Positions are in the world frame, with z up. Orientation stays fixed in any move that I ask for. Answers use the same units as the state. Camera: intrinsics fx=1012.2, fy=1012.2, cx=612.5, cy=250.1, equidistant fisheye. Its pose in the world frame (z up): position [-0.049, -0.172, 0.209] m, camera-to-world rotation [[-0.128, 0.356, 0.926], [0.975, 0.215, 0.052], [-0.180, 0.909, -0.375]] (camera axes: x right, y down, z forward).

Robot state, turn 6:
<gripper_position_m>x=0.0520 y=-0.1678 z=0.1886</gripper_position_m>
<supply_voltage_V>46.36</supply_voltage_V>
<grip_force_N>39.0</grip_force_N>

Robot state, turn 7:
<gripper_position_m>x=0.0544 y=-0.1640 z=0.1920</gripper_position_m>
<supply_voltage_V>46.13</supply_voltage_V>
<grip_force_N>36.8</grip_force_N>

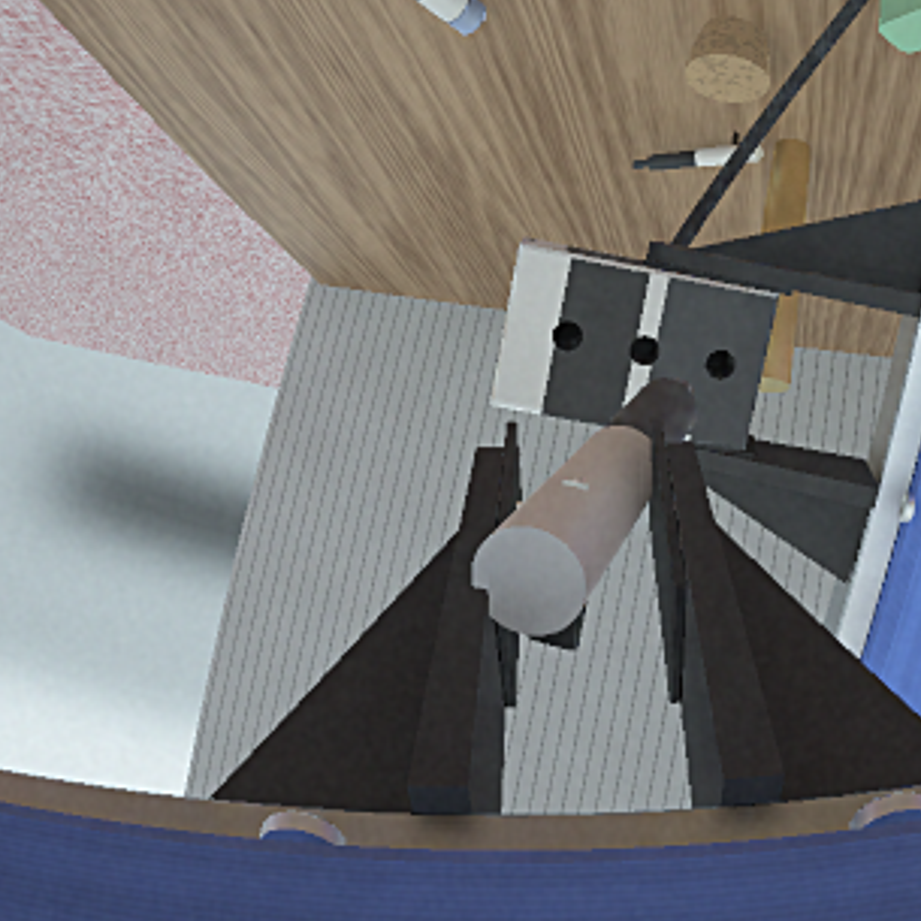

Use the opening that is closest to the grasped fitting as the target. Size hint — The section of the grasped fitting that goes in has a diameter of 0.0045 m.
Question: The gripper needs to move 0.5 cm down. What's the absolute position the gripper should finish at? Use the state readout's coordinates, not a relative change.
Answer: x=0.0544 y=-0.1640 z=0.1870
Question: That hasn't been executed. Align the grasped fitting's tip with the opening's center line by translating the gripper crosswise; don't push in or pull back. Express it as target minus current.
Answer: x=-0.0004 y=-0.0034 z=-0.0009
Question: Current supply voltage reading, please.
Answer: 46.13 V
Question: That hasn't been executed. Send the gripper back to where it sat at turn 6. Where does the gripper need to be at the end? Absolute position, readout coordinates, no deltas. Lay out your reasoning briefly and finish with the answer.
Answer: Now at x=0.0544 y=-0.1640 z=0.1920
Move by x=-0.0024 y=-0.0038 z=-0.0034
x: 0.0544 - 0.0024 = 0.0520
y: -0.1640 - 0.0038 = -0.1678
z: 0.1920 - 0.0034 = 0.1886
=> x=0.0520 y=-0.1678 z=0.1886
